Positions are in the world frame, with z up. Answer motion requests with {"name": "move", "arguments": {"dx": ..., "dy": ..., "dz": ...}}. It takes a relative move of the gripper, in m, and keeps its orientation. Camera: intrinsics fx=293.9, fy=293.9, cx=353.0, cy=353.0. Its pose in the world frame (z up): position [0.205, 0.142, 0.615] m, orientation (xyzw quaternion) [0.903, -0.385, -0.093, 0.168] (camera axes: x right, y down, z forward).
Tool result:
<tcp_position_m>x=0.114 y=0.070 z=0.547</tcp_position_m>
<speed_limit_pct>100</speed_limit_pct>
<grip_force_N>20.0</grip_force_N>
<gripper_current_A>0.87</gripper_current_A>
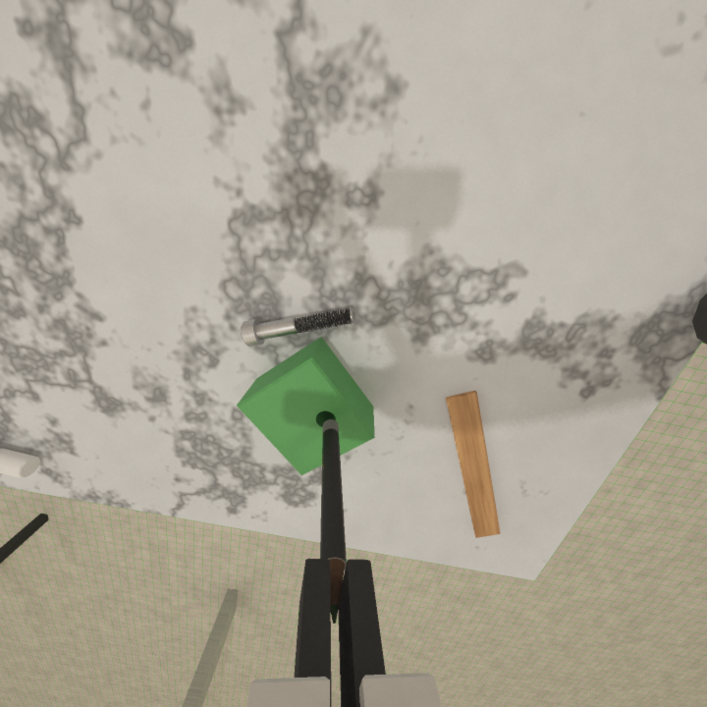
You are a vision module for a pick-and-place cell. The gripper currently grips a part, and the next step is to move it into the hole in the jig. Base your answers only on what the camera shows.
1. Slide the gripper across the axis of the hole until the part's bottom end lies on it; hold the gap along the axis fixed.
{"name": "move", "arguments": {"dx": -0.002, "dy": 0.003, "dz": 0.000}}

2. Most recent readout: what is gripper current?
0.87 A
